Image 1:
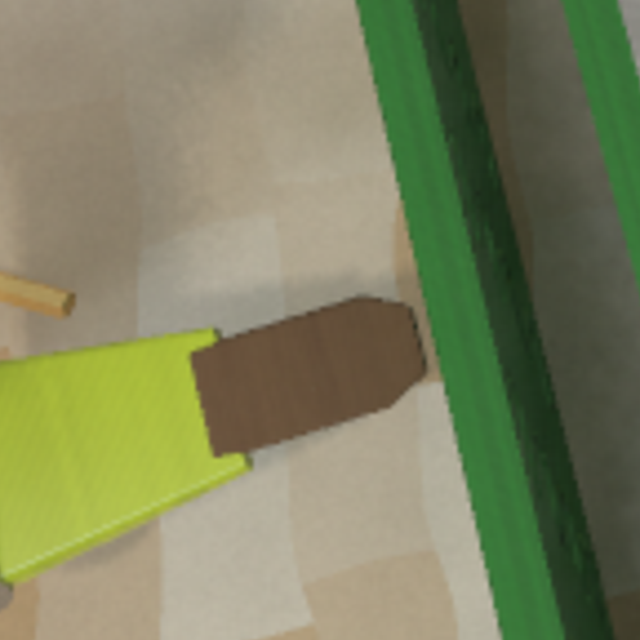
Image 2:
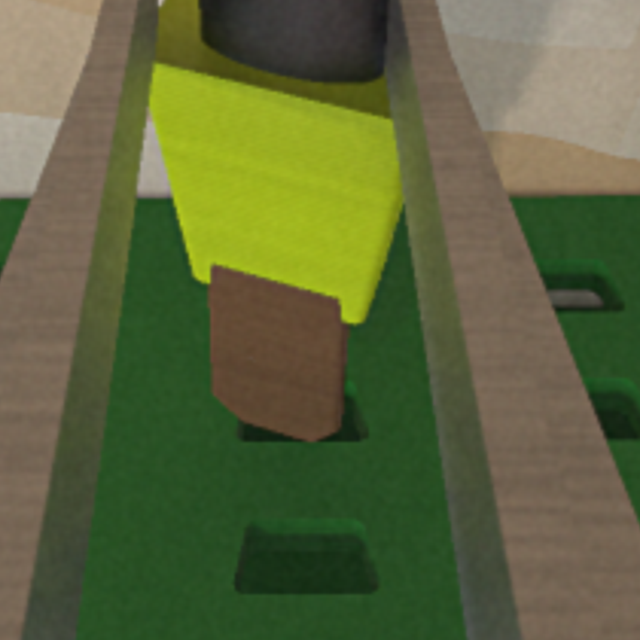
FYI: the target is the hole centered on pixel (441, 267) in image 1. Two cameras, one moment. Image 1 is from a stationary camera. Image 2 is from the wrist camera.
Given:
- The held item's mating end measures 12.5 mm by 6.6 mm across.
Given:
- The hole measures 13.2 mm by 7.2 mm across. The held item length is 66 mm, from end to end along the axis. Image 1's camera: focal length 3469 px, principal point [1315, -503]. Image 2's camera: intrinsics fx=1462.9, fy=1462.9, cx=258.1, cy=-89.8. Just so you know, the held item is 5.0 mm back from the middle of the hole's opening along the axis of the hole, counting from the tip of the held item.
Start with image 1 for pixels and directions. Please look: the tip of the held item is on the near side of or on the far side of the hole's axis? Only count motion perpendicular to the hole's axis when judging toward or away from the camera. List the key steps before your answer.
Image 1: tip at [419, 339], hole at [441, 267]
Image 2: tip at [283, 413], hole at [306, 556]
Let g be the gap along the axis, d the offset away from image 1's camera, and s the offset downward in image 1
s ≈ 6.7 mm
In image 1 it looks 4.2 mm out along the axis: 1.0 g - 0.08 d = 4.2
In image 2 it looks 12.4 mm out along the axis: 0.5 g + 0.8 d + 0.33 s = 12.4
Solving: g = 5.0 mm, d = 9.6 mm
Answer: Far side

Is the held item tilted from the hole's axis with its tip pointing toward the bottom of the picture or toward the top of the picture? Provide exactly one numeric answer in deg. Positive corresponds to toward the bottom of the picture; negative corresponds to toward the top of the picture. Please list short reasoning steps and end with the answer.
Tip at [419, 339]
30 mm back along its center line: [141, 427]
If it were straight, that would be at [141, 429]
The difference has a component of 2.0 px toward the top of the picture
At about 9.43 px/mm, that's 2.0 / 9.43 = 0.2 mm
Its rear end leans asin(0.2 / 30) = 0° that way
Answer: 0

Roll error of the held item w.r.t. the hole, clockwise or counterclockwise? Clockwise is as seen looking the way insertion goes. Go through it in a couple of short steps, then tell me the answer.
Across its tip, its midline runs from [410, 305] to [428, 374]
Matched to the hole, that would run from [412, 308] to [426, 371]
So it's rolled about 19° clockwise
Answer: Clockwise
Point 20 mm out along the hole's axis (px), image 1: [253, 327]
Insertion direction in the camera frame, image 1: [0.94, -0.27, 0.21]
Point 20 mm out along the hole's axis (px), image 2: [309, 425]
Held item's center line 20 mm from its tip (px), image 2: [286, 276]
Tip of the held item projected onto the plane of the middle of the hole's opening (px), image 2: [283, 444]
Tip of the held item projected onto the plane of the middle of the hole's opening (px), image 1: [464, 325]
